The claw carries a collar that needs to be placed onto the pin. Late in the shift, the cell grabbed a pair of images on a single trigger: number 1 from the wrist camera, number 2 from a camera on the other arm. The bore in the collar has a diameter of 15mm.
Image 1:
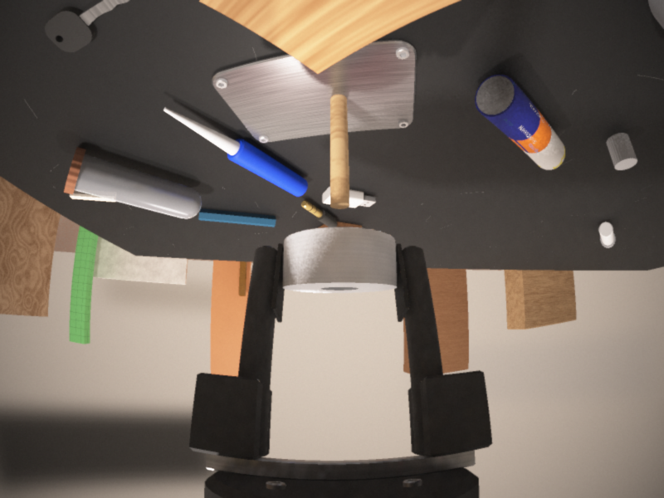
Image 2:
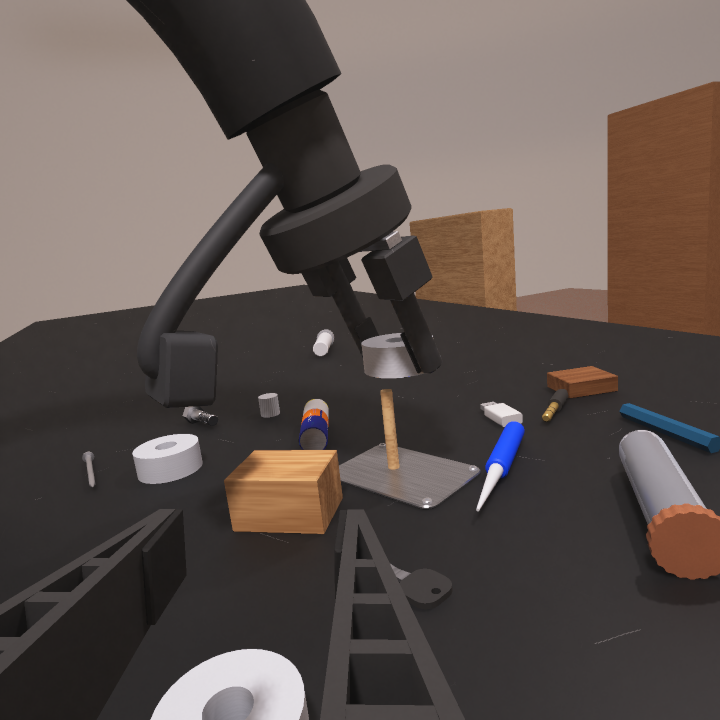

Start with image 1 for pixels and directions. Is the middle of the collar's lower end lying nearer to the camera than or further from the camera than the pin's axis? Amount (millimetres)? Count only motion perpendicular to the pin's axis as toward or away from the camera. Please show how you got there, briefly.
Image 1: leading end at x=339, y=242, pin at x=339, y=205
Image 2: leading end at x=399, y=368, pin at x=386, y=390
Let g be the gap along the axis, d the offset away from image 1's camera, and s the offset to the right in image 1
s ≈ -0.2 mm
In image 1 it looks 14.9 mm out along the axis: 0.94 g + 0.35 d = 14.9
In image 2 it looks 10.0 mm across the axis (right is positive): 0.79 d - 0.62 s = 10.0
Solving: g = 11.2 mm, d = 12.5 mm
=> 12.5 mm further
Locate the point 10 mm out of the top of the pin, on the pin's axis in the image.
x=340, y=231
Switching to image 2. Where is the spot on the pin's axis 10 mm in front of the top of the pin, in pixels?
x=384, y=375
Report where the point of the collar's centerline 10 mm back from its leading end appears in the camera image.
x=398, y=353
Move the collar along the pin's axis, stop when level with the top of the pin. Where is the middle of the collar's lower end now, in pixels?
x=401, y=385
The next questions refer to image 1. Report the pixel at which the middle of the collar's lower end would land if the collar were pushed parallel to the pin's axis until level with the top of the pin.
x=339, y=216
